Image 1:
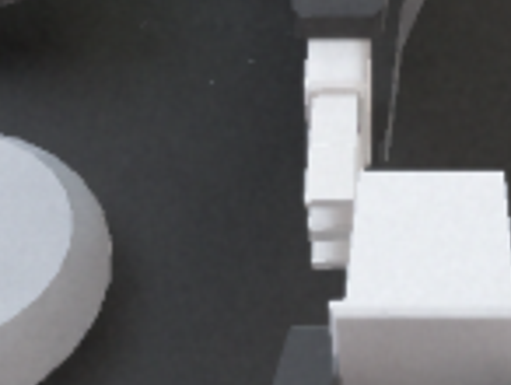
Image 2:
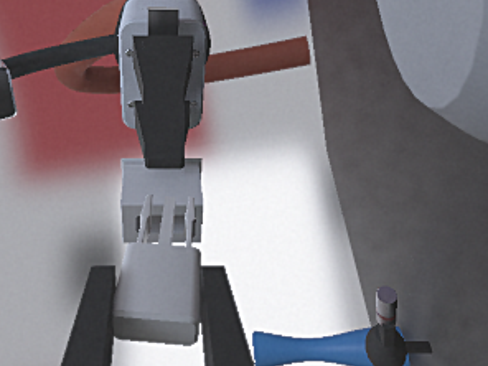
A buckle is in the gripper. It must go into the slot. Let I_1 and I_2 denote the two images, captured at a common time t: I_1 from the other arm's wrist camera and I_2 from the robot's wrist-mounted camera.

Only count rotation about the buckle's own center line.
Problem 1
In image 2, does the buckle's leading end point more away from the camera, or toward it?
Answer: Away

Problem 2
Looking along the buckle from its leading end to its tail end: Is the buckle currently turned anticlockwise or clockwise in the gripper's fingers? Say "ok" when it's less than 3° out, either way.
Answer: ok

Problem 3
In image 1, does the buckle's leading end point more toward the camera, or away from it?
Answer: Toward
